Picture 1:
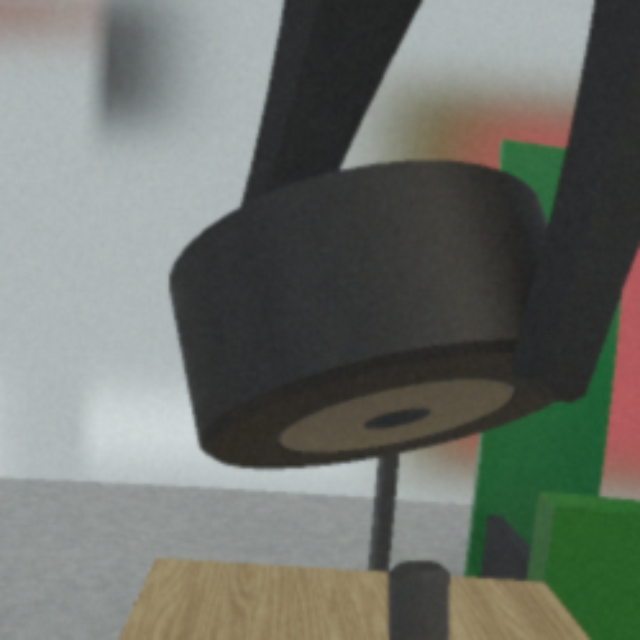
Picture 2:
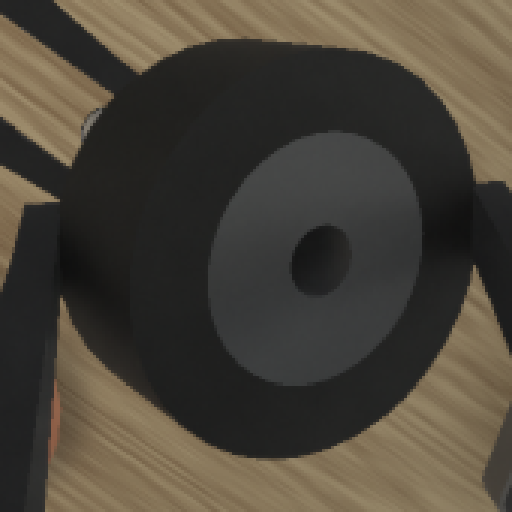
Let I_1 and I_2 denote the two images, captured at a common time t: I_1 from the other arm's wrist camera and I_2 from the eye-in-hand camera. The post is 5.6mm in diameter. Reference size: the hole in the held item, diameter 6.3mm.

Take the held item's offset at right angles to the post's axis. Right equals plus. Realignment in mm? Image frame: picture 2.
-3.5 mm
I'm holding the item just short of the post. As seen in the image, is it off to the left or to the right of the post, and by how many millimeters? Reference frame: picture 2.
To the right, 3.5 mm
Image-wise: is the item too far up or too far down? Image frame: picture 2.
Too far down
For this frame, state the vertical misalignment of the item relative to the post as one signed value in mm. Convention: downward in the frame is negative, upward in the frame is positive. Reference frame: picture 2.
-1.1 mm
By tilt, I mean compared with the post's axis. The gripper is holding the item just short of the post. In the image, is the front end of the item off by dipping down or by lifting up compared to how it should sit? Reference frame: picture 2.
up
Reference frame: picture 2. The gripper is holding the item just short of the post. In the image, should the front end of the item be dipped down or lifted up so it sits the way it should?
down
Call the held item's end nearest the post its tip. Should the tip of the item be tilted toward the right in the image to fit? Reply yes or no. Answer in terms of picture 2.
yes
